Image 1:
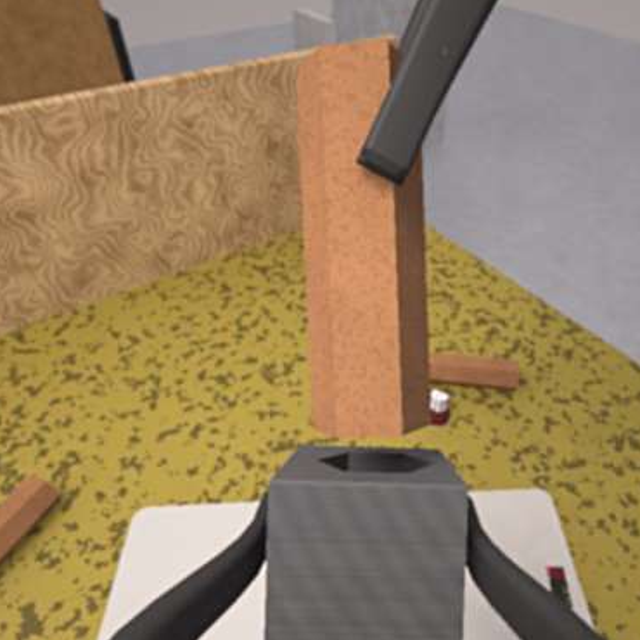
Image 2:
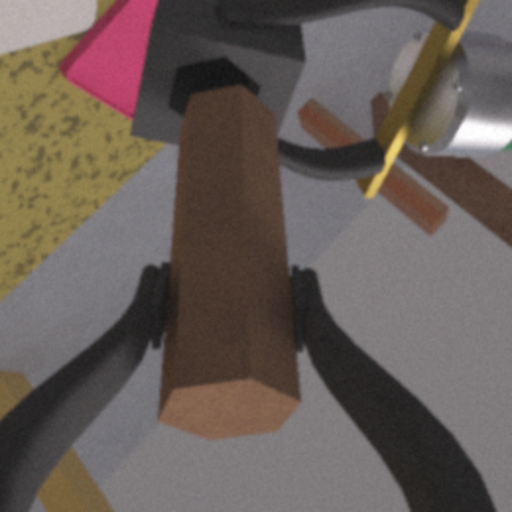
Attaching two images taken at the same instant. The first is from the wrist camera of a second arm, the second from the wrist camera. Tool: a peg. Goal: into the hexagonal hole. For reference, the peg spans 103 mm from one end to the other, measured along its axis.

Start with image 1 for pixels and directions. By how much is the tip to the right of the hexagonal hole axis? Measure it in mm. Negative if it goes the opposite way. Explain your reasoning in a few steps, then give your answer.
Tip at (372, 426), hexagonal hole at (376, 461)
Gap along the axis ≈ 11.5 mm
Pushed straight in, it lands at (370, 465)
Its miss has a component of 5.1 px to the left
Scale that way ≈ 3.29 px/mm
Offset = 5.1 / 3.29 = 1.6 mm
So: -1.6
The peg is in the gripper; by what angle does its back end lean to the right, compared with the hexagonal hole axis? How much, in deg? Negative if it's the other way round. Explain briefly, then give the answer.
Tip at (372, 426)
50 mm back along its center line: (365, 257)
If it were straight, that would be at (377, 259)
The difference has a component of 11.9 px to the left
At about 3.39 px/mm, that's 11.9 / 3.39 = 3.5 mm
Its back end leans asin(3.5 / 50) = 4° that way, so its tip points to the right
So: -4
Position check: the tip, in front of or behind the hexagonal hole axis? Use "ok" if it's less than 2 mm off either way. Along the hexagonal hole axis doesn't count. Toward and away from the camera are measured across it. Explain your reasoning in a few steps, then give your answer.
Image 1: tip at (372, 426), hexagonal hole at (376, 461)
Image 2: tip at (226, 121), hexagonal hole at (213, 96)
Let g be the gap along the axis, d the offset away from image 1's camera, and s the offset to the right in image 1
s ≈ -1.5 mm
In image 1 it looks 10.2 mm out along the axis: 0.98 g + 0.19 d = 10.2
In image 2 it looks 5.4 mm across the axis (right is positive): -0.99 d + 0.17 s = 5.4
Solving: g = 11.5 mm, d = -5.7 mm
So: In front
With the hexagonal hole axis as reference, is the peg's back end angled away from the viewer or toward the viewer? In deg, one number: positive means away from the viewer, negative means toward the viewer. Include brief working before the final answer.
If it were straight, the peg would be seen about 83° from end-on
It's seen about 80° from end-on
Its back end leans 83 - 80 = 3° toward the viewer, so its tip points away from the viewer
So: -3
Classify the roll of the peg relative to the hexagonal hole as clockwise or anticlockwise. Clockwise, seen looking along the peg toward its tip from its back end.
Clockwise
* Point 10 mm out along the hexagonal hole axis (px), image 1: (377, 429)
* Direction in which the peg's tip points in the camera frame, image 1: [0.04, 1.00, 0.06]
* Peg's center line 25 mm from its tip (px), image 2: (227, 172)
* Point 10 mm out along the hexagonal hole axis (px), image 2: (212, 112)
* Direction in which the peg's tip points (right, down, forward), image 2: [-0.04, -0.67, 0.74]
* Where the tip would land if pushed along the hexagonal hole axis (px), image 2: (227, 102)
